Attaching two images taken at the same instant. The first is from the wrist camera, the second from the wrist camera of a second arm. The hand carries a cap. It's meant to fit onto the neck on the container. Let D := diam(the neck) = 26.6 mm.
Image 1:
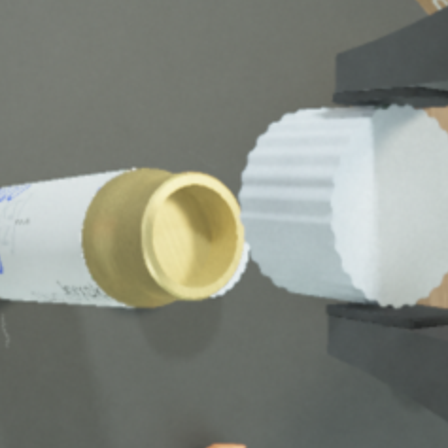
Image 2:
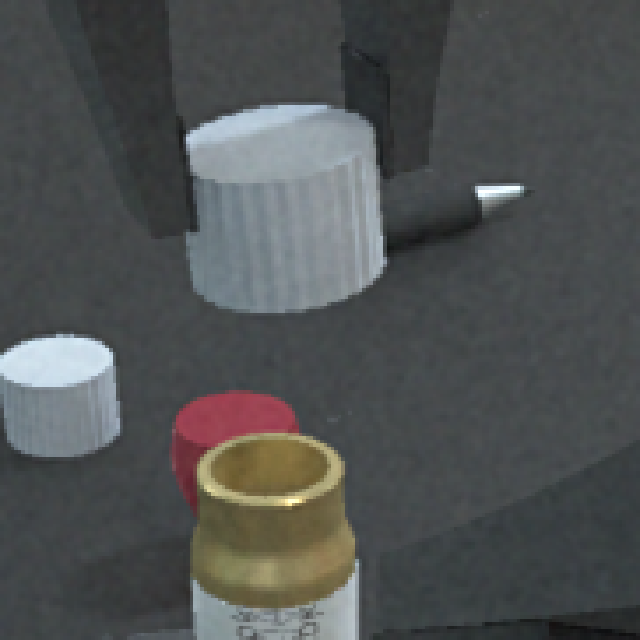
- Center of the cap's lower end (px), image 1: (310, 201)
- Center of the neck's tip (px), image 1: (196, 235)
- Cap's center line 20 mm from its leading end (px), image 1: (394, 205)
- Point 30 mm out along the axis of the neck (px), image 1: (293, 231)
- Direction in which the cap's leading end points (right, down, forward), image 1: [-0.67, -0.01, 0.75]
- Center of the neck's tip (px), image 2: (269, 466)
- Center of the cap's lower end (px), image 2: (288, 269)
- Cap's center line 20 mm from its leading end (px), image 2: (275, 154)
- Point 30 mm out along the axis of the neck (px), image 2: (263, 310)
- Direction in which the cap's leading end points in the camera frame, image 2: [0.11, 0.76, 0.64]
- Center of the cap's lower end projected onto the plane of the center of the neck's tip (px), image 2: (294, 457)
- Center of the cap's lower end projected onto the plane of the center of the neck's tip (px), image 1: (192, 210)
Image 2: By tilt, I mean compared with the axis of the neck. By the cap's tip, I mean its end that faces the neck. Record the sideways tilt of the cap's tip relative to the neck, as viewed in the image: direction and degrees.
Right, 4°
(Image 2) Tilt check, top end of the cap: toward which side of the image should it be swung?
Right
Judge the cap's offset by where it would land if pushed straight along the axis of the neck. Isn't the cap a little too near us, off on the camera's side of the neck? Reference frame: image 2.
No
